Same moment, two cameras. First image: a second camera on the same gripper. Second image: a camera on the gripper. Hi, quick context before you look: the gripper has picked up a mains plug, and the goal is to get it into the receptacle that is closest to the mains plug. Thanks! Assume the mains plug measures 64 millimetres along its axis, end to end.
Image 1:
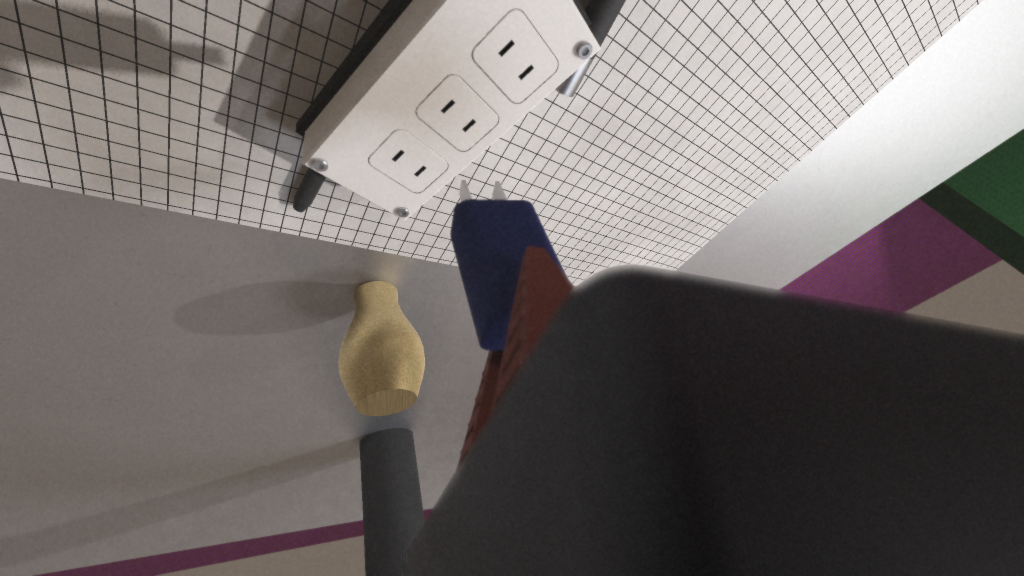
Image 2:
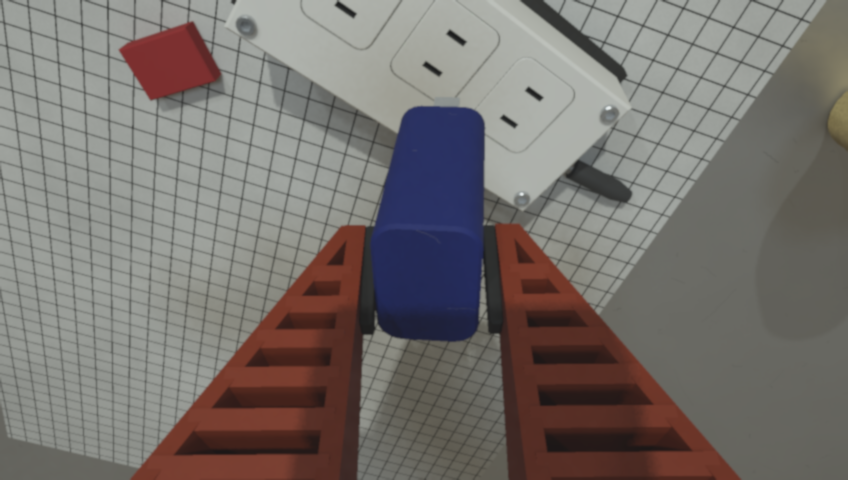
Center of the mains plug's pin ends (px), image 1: (479, 187)
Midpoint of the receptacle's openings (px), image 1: (458, 116)
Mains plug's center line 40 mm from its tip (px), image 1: (508, 266)
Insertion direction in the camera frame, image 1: [-0.22, -0.81, 0.54]
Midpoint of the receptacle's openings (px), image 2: (444, 53)
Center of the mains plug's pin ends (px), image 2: (447, 122)
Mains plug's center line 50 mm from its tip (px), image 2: (432, 241)
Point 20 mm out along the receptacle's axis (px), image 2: (445, 82)
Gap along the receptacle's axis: 44.9 mm
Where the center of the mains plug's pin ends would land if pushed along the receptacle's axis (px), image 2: (445, 50)
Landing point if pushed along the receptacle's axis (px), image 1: (461, 117)
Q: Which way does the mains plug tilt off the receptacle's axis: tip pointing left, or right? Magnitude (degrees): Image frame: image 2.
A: Right, 4°
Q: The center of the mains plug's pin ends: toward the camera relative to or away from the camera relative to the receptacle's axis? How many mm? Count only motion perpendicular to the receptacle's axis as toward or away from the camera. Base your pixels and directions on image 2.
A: Toward, 1.2 mm
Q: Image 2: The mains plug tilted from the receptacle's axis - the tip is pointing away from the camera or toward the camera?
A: Away
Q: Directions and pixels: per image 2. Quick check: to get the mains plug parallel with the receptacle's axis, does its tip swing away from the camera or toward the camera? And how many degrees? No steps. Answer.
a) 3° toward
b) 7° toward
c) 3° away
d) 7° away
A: a
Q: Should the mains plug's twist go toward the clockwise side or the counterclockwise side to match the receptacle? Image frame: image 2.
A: clockwise
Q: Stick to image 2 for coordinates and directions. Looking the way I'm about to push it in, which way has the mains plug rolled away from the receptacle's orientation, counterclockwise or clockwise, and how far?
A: Counterclockwise, 36°.
